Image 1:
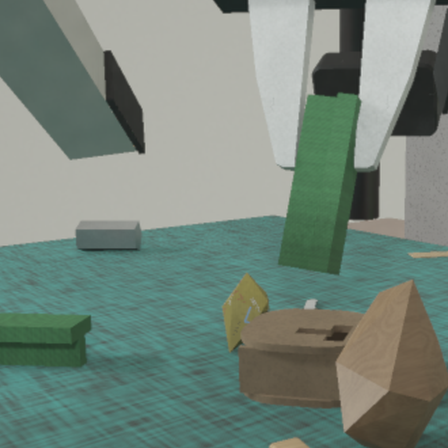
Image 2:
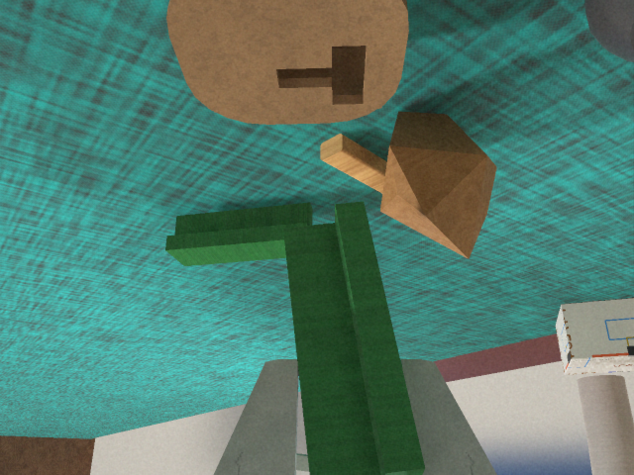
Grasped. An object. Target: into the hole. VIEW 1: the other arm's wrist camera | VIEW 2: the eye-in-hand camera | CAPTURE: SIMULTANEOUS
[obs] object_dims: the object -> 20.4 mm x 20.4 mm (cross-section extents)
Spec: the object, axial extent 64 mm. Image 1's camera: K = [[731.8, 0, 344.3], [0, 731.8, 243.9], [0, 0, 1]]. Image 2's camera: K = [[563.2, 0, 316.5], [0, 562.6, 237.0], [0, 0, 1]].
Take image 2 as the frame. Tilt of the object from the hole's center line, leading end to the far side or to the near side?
far side
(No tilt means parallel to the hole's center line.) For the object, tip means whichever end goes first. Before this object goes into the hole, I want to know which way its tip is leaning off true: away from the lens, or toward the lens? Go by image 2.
Away from the lens
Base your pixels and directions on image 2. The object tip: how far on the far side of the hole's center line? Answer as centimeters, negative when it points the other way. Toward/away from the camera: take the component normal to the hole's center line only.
2.3
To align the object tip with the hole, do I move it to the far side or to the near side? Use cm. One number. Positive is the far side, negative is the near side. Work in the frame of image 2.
-2.3
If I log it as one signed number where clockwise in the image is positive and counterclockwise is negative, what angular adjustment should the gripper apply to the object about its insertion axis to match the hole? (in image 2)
-1.8°
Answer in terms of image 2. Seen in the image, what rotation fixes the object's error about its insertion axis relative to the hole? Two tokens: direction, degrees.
anticlockwise 1.8
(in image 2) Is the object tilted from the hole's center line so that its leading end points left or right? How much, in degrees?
left, 6.8 deg
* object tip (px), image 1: (306, 269)
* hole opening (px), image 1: (322, 331)
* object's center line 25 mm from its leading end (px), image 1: (318, 202)
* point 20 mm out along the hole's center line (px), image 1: (322, 283)
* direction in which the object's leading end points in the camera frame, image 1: [-0.17, 0.98, -0.04]
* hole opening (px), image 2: (321, 77)
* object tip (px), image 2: (322, 231)
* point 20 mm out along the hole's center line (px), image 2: (322, 147)
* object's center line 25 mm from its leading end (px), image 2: (336, 314)
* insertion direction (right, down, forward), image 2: [0.00, -0.92, 0.40]
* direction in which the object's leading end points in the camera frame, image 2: [-0.12, -0.78, 0.61]
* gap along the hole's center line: 3.1 cm
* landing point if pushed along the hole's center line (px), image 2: (321, 132)
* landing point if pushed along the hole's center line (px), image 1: (307, 349)
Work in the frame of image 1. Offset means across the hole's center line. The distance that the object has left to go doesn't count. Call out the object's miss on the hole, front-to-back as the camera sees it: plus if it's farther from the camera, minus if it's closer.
-22 mm
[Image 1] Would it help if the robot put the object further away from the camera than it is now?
Yes
